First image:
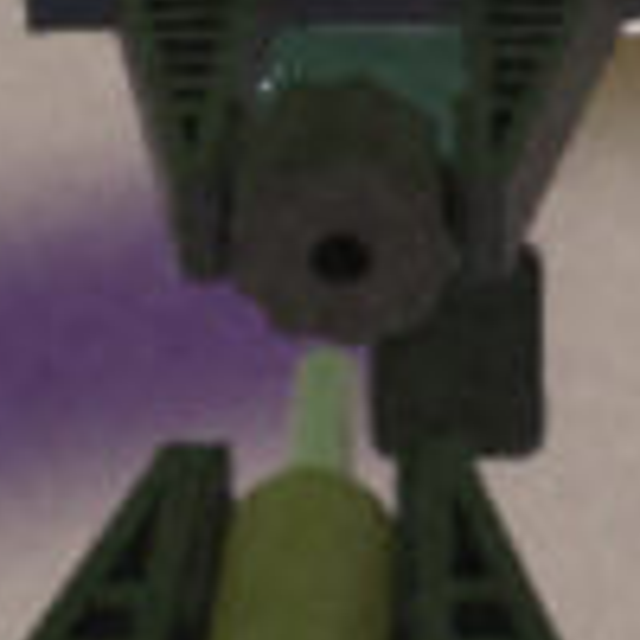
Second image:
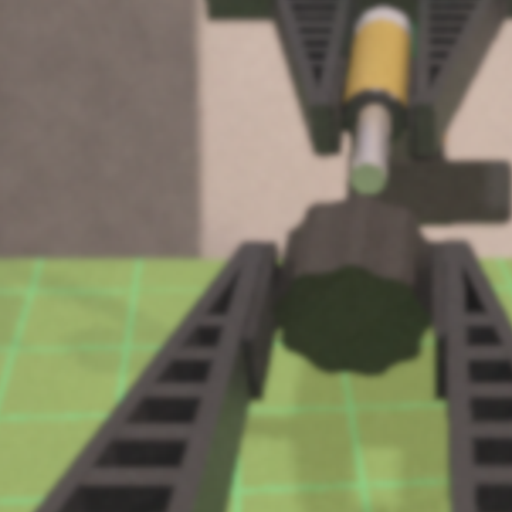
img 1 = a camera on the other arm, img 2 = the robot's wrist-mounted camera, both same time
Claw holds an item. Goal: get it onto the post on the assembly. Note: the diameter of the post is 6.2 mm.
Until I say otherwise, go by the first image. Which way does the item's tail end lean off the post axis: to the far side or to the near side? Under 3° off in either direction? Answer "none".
Near side

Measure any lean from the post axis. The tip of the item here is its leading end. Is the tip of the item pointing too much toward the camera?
No

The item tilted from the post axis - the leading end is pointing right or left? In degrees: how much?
3° right
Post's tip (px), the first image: x=329, y=377
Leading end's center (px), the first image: x=341, y=258
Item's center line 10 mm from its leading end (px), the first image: x=341, y=203
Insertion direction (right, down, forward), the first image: [0.00, 0.53, -0.85]
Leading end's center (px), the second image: x=360, y=251
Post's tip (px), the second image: x=368, y=178
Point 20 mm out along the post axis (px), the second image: x=362, y=235
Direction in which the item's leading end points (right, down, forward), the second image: [0.03, -0.67, 0.74]
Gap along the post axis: 25 mm
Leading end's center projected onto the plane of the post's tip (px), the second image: x=368, y=178
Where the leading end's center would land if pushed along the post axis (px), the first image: x=329, y=378
